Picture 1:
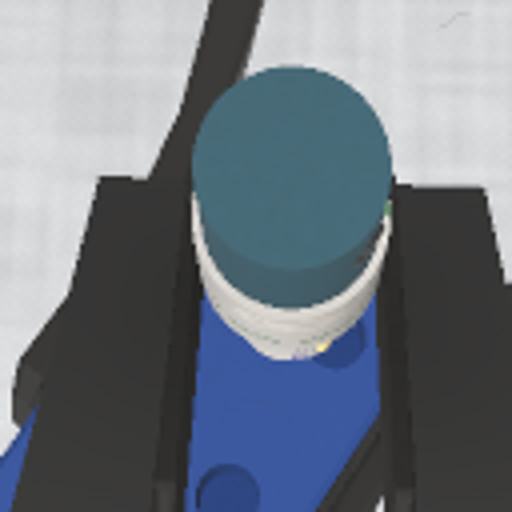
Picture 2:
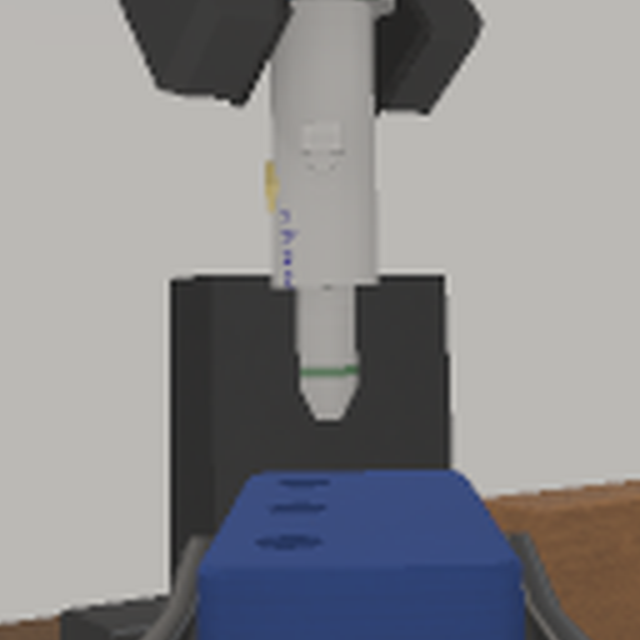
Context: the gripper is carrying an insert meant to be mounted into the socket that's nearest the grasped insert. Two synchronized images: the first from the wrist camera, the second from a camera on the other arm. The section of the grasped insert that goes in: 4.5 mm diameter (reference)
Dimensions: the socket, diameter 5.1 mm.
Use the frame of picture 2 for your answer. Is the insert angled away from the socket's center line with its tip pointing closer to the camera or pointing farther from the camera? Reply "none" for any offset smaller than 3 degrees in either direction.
none
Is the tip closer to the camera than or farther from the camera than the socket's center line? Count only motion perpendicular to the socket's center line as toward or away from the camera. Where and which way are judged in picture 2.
Farther
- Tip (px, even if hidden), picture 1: (288, 321)
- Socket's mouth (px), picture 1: (335, 336)
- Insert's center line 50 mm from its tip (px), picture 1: (291, 208)
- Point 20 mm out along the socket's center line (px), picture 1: (340, 301)
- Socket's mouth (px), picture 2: (289, 542)
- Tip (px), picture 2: (328, 418)
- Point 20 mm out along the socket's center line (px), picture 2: (284, 272)
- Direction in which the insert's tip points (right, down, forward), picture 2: [0.02, 0.99, -0.14]
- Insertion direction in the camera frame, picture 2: [0.02, 0.99, -0.14]
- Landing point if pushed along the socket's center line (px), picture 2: (331, 535)
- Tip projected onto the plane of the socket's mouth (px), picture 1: (288, 335)
